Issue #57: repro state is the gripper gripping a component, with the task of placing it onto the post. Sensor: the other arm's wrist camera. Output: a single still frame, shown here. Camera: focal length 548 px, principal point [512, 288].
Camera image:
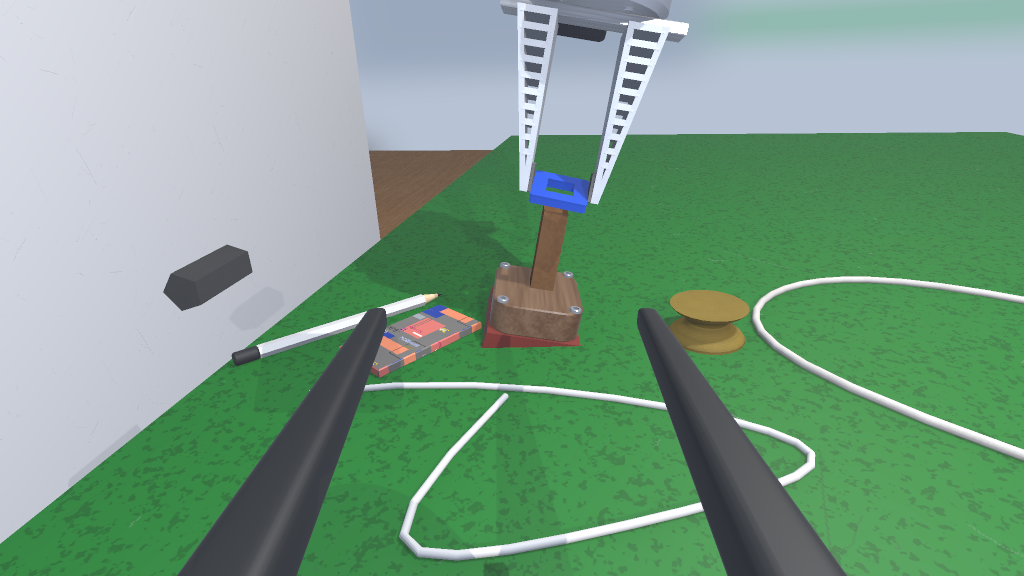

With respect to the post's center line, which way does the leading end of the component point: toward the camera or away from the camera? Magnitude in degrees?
14° away

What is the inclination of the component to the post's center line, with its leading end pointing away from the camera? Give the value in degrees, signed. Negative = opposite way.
14

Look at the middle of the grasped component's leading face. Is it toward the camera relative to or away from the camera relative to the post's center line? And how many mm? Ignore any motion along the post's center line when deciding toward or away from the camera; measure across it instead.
Hard to tell from this view: probably between 5.0 mm toward and 5.0 mm away. I'd look again from closer, or from another side.

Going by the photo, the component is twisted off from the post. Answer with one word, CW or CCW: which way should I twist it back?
CCW

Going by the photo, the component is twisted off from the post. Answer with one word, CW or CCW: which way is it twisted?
CW

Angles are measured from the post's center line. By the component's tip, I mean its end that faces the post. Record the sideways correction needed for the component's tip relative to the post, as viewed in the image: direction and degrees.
Right, 2°

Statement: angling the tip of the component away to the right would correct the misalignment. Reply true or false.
true

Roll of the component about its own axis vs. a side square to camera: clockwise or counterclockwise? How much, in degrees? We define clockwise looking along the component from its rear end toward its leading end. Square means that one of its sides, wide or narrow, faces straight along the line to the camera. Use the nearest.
1° counterclockwise
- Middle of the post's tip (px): [555, 209]
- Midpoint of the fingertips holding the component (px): [558, 196]
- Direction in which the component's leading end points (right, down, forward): [-0.15, 0.78, 0.60]
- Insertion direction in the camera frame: [-0.15, 0.91, 0.39]
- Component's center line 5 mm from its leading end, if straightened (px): [560, 186]
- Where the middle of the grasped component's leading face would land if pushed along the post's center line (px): [555, 210]
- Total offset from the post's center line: 3.2 mm
